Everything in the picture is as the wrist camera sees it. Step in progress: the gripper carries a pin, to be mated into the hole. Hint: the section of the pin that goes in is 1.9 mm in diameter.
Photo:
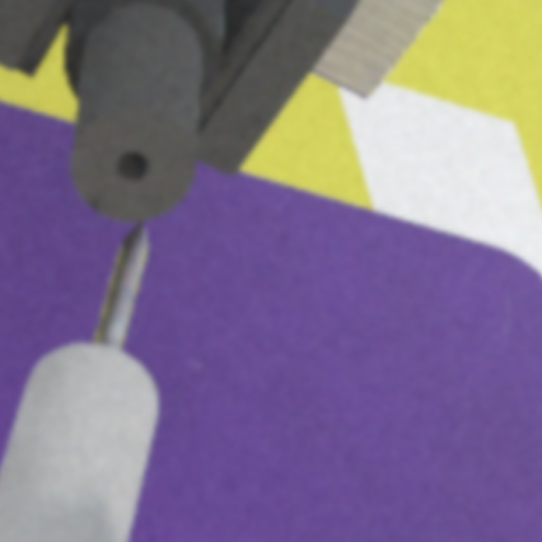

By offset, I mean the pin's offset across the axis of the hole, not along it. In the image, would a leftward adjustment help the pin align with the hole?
Yes
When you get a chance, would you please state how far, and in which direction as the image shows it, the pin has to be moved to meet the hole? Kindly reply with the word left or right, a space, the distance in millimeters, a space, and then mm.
left 0.8 mm
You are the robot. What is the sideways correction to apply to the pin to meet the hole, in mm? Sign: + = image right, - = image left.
-0.8 mm
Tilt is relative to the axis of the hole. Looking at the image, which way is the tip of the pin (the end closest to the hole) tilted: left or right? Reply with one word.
right
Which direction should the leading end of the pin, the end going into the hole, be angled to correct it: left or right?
left
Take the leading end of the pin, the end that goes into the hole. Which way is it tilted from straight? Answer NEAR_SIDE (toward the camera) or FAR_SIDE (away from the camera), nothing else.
FAR_SIDE
